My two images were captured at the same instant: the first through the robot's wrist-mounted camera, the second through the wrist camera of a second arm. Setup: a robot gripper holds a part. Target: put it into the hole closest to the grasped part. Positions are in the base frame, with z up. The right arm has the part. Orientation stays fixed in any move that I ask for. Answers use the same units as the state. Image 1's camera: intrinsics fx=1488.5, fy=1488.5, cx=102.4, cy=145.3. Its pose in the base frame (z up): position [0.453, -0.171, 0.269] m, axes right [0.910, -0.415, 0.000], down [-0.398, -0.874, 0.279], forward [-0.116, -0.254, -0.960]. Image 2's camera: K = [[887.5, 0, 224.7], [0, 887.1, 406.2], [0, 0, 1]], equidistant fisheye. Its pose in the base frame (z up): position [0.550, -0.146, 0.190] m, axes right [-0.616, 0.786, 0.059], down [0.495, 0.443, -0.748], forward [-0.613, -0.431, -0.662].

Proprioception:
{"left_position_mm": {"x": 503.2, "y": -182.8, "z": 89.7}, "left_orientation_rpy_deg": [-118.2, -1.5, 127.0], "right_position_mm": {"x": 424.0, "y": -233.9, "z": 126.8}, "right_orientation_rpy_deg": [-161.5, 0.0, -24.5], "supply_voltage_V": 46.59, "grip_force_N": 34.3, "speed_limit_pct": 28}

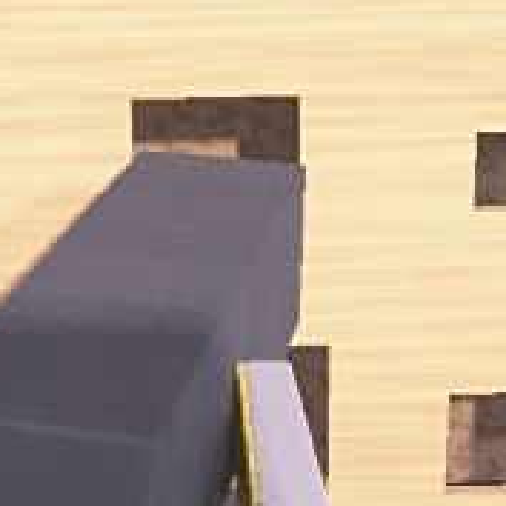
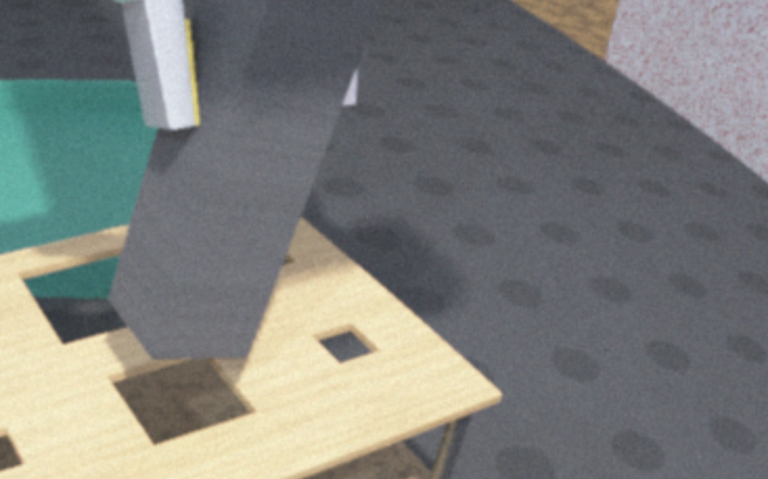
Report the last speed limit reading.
28%

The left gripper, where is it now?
{"x": 503.2, "y": -182.8, "z": 89.7}
